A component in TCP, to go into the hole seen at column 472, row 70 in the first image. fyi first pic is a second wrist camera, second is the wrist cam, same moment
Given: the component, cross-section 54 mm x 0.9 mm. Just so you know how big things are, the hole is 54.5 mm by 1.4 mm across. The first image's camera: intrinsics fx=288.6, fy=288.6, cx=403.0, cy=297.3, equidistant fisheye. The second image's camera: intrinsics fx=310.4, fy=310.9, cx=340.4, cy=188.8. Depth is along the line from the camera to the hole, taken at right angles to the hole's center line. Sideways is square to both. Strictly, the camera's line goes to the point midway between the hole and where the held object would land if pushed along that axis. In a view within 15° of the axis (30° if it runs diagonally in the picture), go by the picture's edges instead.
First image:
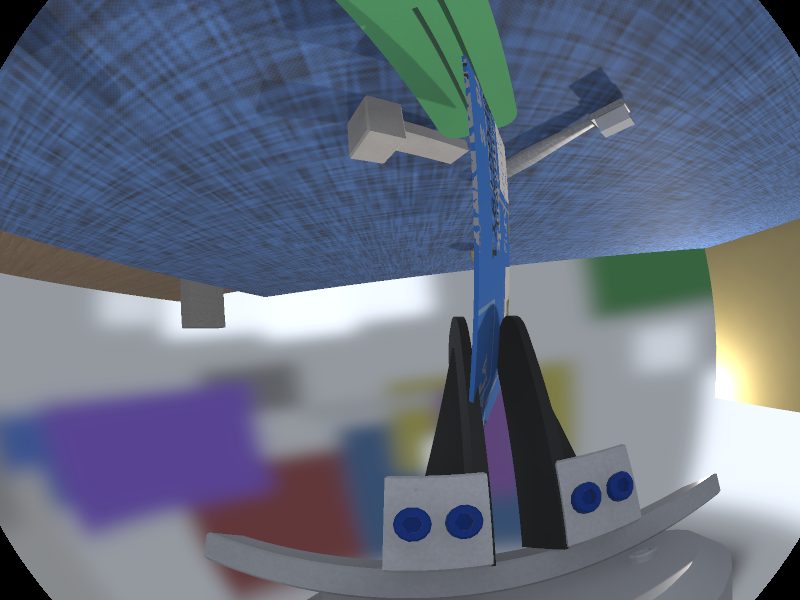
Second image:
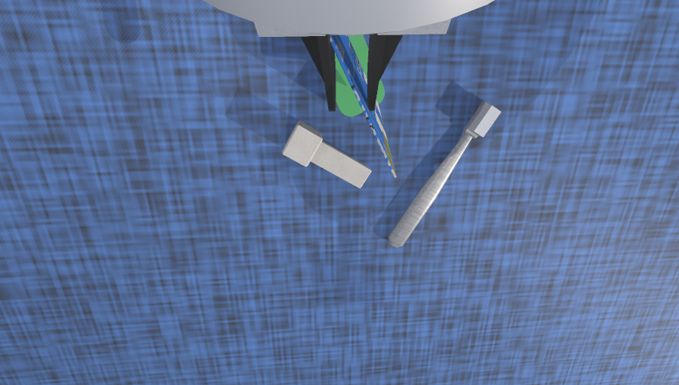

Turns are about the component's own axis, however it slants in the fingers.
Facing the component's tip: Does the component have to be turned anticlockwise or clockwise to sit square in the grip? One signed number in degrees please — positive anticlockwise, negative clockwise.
26

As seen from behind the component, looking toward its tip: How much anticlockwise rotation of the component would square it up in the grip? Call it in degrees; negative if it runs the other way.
-26
